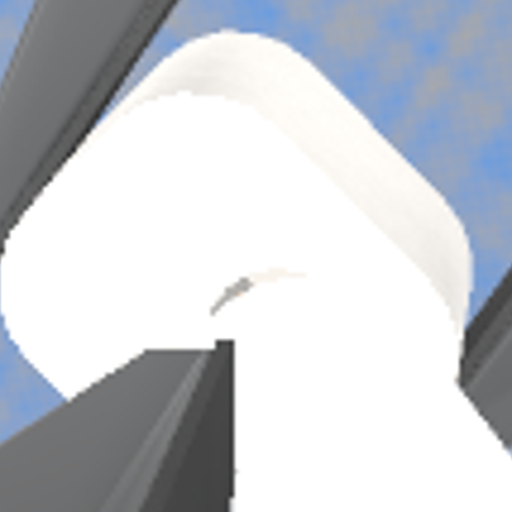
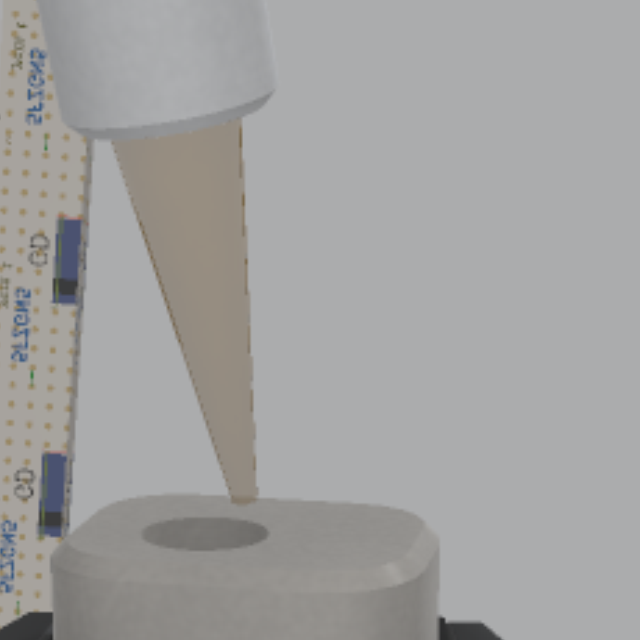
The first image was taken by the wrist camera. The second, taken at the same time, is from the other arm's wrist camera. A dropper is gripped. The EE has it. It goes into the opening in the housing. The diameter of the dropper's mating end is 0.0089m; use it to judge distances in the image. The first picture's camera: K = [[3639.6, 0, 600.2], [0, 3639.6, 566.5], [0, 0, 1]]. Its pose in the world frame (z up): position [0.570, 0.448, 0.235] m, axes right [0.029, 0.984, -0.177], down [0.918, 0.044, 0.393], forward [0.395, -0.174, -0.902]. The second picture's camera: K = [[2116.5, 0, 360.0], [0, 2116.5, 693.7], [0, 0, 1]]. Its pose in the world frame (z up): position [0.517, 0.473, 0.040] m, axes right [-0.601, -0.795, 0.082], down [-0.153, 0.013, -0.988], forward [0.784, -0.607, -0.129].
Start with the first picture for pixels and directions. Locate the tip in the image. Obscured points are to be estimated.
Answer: (247, 306)

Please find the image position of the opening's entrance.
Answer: (279, 342)

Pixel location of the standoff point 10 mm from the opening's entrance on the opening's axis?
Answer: (265, 380)

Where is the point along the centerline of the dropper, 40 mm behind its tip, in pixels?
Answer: (336, 463)

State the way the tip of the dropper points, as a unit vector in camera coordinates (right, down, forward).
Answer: [-0.20, -0.26, 0.94]

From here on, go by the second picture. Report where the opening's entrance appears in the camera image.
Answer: (204, 533)

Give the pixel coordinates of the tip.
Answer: (244, 499)

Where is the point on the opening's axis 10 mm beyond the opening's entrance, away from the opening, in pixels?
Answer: (202, 395)

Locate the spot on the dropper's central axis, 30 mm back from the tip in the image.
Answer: (165, 70)

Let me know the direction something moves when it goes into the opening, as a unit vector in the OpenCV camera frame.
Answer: [-0.01, 0.94, 0.33]

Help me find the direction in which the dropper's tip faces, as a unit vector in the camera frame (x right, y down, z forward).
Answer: [0.15, 0.88, 0.44]

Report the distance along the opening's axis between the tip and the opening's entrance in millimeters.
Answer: 2.9 mm

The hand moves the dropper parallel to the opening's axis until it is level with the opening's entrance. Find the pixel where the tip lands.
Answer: (245, 538)

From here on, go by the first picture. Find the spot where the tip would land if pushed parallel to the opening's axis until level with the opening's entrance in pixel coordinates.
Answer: (251, 296)

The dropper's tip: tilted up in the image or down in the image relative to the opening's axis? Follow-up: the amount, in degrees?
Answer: Down, 1°

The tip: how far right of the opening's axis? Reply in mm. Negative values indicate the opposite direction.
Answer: -1.6

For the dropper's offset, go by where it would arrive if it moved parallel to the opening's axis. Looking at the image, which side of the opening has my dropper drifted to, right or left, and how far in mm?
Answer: Left, 1.6 mm

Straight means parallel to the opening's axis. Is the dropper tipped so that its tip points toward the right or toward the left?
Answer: Its tip points toward the left.

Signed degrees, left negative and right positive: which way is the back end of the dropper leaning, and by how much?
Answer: +12°

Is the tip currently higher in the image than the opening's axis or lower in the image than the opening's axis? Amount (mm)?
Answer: Higher, 2.9 mm

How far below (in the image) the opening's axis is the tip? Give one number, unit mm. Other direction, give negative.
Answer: -2.9
